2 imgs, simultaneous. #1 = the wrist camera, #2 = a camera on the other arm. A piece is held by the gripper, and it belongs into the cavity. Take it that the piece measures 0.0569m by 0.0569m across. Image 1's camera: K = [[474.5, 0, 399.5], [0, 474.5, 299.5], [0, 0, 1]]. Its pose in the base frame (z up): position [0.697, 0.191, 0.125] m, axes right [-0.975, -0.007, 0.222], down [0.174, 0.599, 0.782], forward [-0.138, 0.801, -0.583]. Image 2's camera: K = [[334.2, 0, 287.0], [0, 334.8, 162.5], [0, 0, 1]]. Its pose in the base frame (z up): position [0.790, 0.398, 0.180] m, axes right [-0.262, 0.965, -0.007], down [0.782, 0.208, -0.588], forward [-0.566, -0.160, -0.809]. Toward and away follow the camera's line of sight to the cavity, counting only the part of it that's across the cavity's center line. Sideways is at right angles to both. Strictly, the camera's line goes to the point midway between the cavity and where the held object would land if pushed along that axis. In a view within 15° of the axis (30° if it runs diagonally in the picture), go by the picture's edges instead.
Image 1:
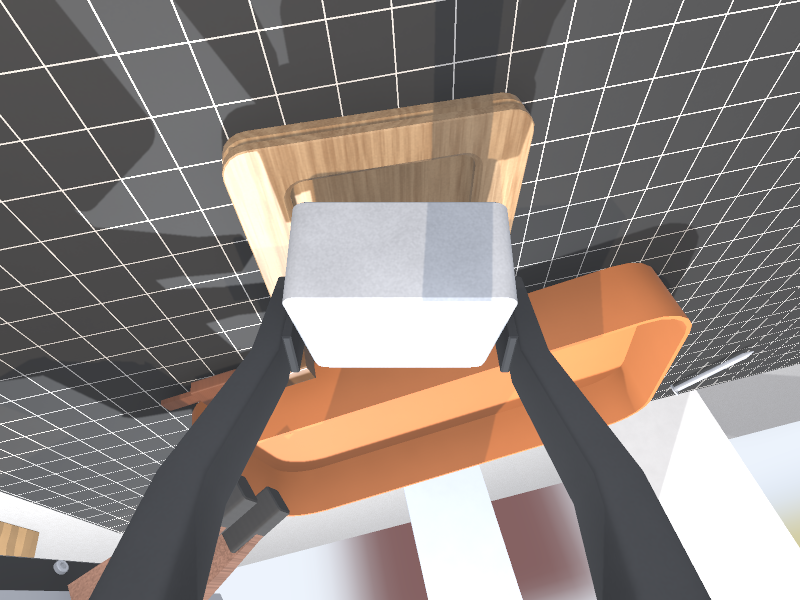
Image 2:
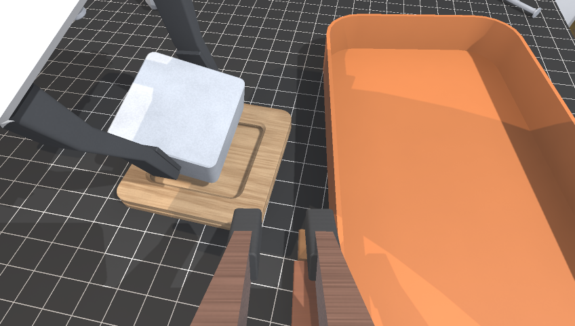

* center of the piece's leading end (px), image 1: (399, 254)
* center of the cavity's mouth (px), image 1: (389, 239)
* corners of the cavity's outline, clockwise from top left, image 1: (287, 187), (478, 156), (463, 276), (319, 304)
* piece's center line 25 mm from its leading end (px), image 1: (399, 329)
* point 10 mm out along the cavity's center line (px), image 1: (395, 260)
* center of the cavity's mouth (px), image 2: (208, 150)
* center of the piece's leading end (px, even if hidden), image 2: (186, 129)
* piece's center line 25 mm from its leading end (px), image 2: (180, 109)
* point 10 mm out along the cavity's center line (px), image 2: (205, 140)
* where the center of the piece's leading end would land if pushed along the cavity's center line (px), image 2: (193, 147)
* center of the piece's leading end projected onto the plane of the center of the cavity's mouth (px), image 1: (388, 217)
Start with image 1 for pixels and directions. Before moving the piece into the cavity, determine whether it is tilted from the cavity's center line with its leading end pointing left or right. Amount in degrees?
right, 14.7°
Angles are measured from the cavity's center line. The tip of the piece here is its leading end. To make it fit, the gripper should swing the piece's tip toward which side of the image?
Left
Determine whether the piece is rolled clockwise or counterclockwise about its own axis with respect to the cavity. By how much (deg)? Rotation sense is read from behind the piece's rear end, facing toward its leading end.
0.0°
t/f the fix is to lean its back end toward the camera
true
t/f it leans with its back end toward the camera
false
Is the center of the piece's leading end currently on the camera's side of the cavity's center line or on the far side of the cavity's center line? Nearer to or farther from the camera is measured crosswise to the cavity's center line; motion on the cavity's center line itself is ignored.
camera's side
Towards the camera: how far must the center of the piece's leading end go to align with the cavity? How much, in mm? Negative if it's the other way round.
-10.5
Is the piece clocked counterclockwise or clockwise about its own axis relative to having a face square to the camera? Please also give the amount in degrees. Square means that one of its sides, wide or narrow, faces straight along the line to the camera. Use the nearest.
0.0°
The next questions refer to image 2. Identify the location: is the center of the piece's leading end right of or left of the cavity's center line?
left
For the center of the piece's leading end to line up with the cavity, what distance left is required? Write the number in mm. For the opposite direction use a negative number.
-8.5
